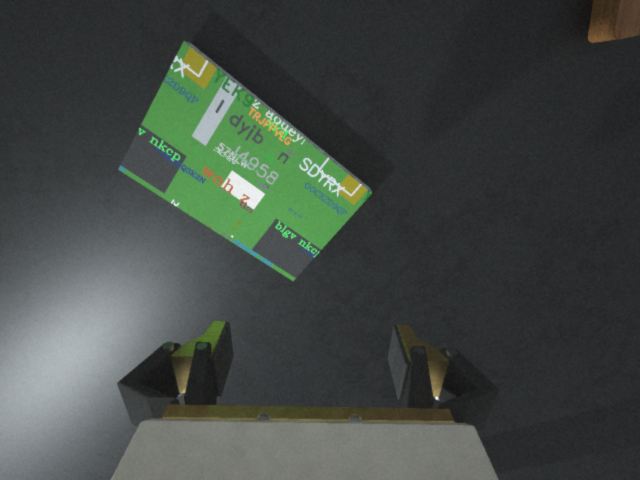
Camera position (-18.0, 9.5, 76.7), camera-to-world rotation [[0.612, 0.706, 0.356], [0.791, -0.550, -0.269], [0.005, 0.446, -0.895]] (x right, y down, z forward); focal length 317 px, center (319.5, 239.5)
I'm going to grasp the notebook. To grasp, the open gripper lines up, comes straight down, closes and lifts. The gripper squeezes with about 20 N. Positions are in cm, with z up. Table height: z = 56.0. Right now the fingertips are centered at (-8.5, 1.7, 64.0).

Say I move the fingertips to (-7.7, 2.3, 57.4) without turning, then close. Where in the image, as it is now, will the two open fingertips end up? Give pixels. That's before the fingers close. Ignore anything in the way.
(267, 274) and (384, 277)

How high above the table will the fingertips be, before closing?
1.4 cm

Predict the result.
The fingers miss it, and close on air.

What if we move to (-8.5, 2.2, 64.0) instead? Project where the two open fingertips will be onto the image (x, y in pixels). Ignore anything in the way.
(239, 334) and (399, 337)

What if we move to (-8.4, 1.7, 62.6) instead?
(238, 322) and (386, 325)

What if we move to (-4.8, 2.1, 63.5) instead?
(284, 367) and (428, 369)

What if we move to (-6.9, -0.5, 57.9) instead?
(246, 305) and (359, 307)
